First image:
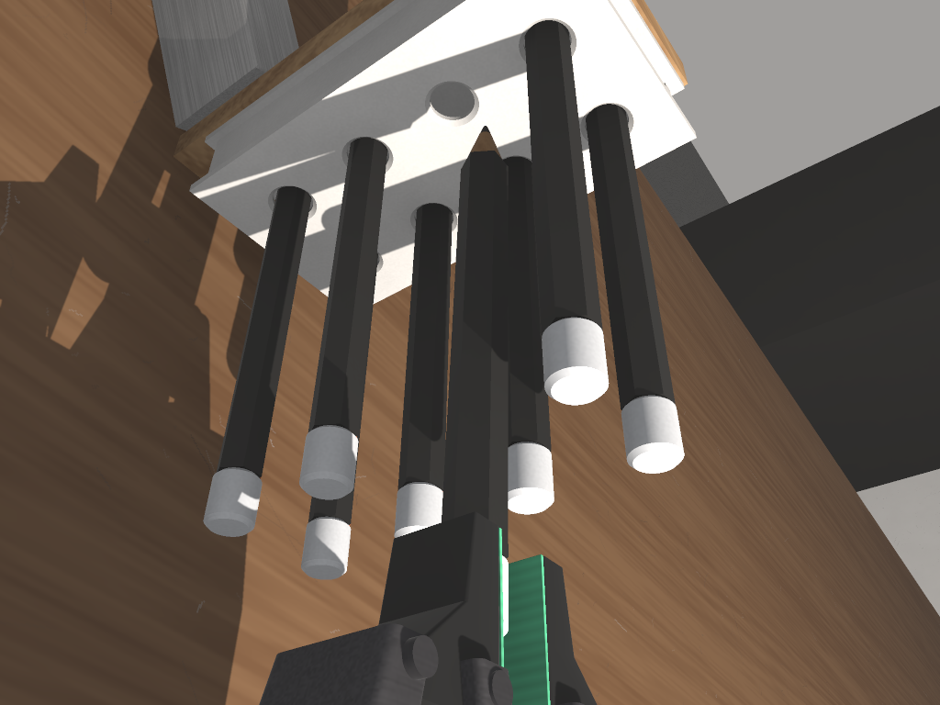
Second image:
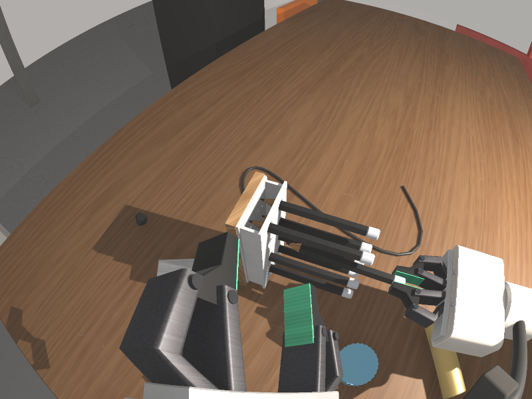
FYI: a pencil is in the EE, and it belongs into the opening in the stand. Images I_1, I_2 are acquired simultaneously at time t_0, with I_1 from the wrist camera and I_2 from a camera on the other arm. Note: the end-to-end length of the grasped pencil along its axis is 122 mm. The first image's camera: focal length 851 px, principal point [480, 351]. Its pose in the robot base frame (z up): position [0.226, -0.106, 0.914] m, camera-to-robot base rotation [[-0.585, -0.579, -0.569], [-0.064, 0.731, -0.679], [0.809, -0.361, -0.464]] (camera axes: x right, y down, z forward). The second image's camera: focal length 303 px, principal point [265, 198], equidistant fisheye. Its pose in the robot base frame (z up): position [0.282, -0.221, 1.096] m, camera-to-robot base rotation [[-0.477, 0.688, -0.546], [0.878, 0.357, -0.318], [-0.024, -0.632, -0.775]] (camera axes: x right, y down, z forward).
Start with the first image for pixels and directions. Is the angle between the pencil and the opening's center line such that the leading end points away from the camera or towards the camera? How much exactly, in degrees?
away, 2°
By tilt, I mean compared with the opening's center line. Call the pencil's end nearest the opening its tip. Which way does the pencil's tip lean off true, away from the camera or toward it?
Away
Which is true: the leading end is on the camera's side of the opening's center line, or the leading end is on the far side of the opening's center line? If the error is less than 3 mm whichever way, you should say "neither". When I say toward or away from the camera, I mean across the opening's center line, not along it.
camera's side
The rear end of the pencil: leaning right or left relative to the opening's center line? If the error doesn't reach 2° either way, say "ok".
ok
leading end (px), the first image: [485, 127]
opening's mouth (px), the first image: [452, 104]
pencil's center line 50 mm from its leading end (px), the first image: [481, 279]
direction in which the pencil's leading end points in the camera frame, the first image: [0.02, -0.77, 0.64]
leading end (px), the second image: [286, 243]
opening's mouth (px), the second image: [270, 243]
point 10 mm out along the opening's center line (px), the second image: [279, 246]
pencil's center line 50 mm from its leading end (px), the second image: [334, 260]
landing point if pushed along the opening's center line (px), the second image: [270, 237]
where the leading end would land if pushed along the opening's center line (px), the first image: [485, 84]
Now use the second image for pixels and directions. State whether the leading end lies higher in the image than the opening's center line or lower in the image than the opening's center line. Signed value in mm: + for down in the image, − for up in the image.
-5.2
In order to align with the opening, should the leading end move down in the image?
yes
